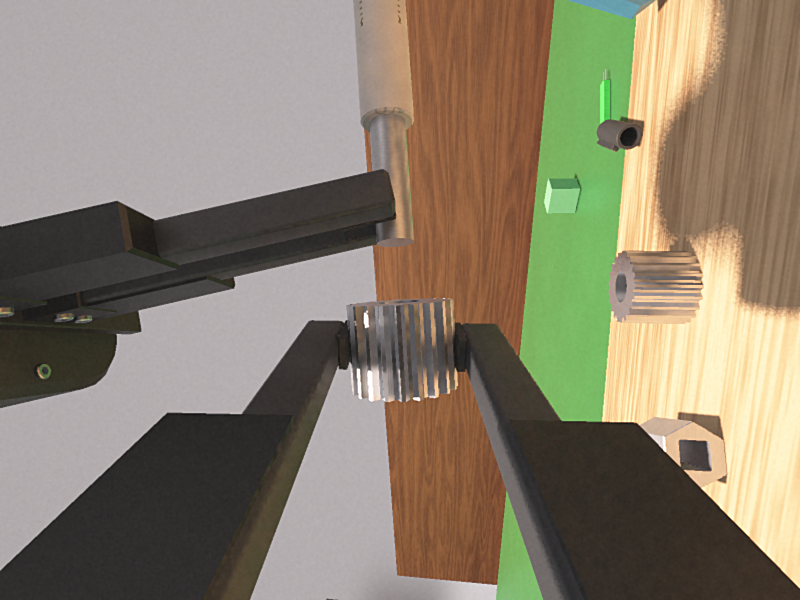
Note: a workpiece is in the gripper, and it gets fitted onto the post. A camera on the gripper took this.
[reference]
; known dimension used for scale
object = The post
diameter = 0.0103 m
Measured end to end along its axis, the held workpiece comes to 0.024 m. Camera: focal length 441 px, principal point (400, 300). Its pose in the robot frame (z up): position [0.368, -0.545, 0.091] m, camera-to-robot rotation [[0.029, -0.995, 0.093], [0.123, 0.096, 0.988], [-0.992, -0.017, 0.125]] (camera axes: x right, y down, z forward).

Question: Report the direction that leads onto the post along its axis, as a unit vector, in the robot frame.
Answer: [1.00, 0.00, 0.10]
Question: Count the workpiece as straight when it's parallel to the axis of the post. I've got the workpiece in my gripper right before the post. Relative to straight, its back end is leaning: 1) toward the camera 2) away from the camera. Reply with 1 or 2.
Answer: 2
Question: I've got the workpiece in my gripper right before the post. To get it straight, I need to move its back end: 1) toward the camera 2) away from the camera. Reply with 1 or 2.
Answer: 1
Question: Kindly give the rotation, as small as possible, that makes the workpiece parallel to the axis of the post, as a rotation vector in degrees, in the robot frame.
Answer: [-1, -1, 9]
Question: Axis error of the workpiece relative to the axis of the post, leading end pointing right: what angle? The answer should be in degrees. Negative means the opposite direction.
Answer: 0
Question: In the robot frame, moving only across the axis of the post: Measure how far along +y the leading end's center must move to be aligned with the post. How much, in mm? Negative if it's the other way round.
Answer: -1.7
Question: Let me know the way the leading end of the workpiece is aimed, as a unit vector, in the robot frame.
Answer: [0.99, -0.15, 0.07]
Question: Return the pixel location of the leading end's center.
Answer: (399, 301)
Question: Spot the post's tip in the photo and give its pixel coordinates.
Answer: (395, 242)
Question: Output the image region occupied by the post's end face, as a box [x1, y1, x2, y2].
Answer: [377, 238, 414, 247]
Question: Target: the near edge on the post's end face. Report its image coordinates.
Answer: (395, 238)
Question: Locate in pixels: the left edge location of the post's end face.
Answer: (376, 244)
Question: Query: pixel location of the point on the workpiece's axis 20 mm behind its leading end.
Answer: (404, 373)
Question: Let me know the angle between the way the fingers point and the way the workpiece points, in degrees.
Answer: 79°
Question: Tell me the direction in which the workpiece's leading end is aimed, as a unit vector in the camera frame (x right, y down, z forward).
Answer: [-0.06, -1.00, -0.05]
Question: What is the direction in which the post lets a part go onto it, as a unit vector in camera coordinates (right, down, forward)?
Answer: [-0.07, -0.99, 0.10]
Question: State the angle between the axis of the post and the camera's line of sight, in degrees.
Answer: 77°
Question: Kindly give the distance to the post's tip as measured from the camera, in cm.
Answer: 12.3 cm
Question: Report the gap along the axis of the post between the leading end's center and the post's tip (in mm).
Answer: 16.3 mm
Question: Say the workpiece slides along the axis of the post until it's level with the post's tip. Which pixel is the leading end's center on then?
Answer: (395, 244)
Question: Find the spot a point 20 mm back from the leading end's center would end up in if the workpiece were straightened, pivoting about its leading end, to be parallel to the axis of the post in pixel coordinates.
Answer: (404, 374)
